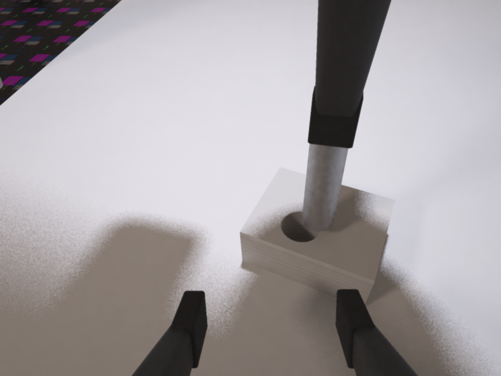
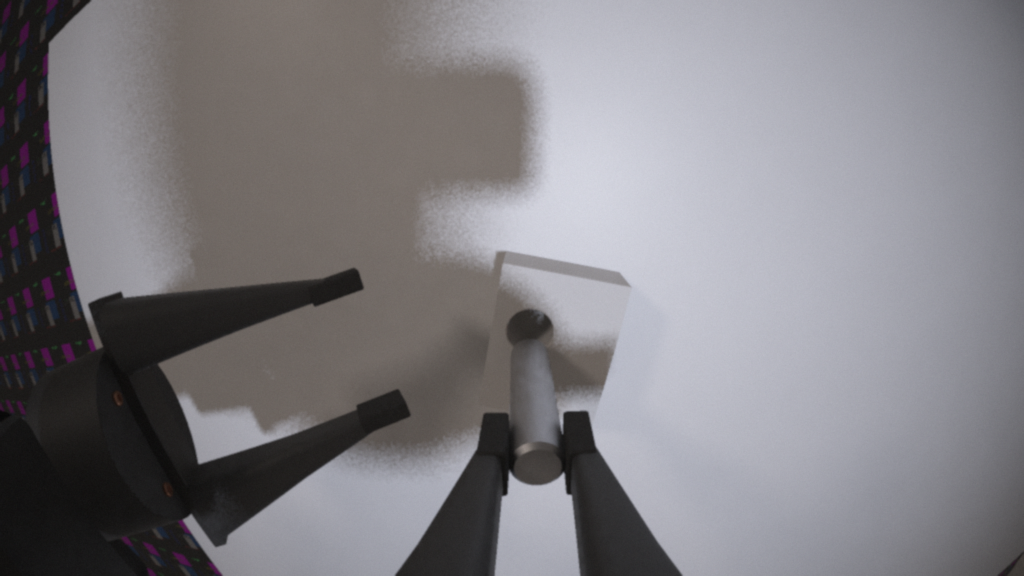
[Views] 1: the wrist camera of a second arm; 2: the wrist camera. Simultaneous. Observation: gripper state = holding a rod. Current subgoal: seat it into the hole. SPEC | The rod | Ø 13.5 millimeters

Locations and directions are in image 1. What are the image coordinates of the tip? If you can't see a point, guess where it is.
(317, 221)

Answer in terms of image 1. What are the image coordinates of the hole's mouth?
(300, 225)

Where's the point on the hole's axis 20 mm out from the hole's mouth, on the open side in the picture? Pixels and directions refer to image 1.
(304, 194)

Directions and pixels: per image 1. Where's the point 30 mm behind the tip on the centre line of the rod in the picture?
(325, 167)

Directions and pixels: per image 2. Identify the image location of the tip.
(529, 354)

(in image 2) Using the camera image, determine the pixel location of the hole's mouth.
(530, 331)

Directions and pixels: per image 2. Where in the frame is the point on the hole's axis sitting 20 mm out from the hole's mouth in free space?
(530, 355)

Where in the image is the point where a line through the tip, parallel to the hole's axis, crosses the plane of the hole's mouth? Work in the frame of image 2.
(529, 348)

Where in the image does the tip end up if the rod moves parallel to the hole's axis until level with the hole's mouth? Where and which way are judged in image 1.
(316, 228)

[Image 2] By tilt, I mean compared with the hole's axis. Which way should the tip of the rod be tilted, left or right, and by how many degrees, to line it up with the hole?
Right, 2 degrees

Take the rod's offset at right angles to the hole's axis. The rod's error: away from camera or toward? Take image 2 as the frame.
Away from the camera.

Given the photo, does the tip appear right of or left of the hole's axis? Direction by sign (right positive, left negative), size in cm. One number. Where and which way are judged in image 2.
-0.02

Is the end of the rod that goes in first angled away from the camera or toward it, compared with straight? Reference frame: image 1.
toward

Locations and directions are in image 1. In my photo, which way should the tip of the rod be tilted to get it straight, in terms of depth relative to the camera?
Away from the camera

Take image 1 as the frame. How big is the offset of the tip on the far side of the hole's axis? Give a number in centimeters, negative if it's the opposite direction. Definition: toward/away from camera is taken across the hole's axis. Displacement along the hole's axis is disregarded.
-0.05
